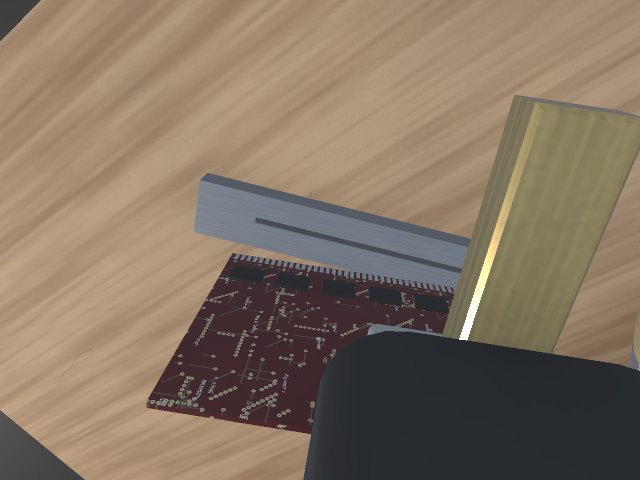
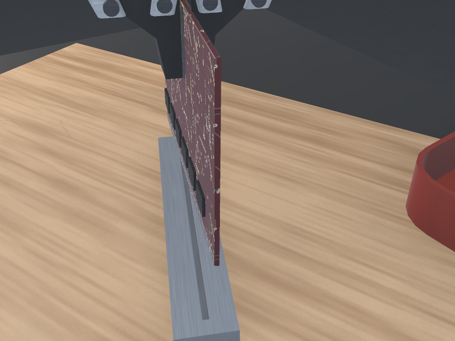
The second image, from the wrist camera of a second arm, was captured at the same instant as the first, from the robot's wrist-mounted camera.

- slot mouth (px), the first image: (380, 251)
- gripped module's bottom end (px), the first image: (374, 277)
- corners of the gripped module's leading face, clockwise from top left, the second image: (168, 122), (172, 121), (217, 260), (212, 261)
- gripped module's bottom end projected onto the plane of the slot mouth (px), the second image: (191, 218)
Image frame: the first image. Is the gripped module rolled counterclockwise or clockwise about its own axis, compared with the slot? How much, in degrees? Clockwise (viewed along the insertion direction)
6 deg counterclockwise
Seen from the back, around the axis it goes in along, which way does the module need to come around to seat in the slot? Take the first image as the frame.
Clockwise
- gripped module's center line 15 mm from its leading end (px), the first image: (376, 300)
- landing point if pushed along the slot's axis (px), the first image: (373, 249)
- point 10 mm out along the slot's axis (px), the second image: (190, 204)
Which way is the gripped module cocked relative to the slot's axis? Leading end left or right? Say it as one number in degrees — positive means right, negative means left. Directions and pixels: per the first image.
-1
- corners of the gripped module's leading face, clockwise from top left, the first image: (239, 253), (511, 296), (509, 300), (239, 258)
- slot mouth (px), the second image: (192, 223)
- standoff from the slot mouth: 21 mm
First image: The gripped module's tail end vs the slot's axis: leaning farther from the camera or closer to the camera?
closer
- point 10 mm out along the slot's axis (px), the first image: (381, 264)
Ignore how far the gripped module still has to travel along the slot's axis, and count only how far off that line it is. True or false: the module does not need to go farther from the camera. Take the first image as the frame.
False
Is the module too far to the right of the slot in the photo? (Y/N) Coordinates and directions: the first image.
N
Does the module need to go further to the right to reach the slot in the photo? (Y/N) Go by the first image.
Y
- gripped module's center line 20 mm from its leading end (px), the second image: (186, 133)
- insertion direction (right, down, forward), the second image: [0.02, 0.82, 0.58]
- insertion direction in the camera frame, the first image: [0.09, -0.43, 0.90]
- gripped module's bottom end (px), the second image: (188, 178)
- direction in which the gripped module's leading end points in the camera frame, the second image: [-0.02, 0.82, 0.57]
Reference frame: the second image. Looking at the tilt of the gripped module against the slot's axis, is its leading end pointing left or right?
left
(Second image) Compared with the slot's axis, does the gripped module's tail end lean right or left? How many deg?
2 deg right
